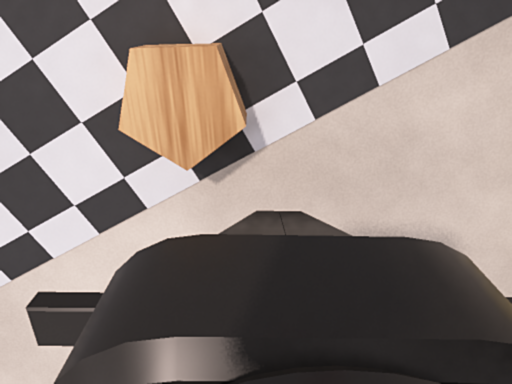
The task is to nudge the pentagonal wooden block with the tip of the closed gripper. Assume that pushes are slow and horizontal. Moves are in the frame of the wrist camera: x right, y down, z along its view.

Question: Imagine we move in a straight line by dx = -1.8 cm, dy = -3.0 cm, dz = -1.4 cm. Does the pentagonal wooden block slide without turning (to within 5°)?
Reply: No.
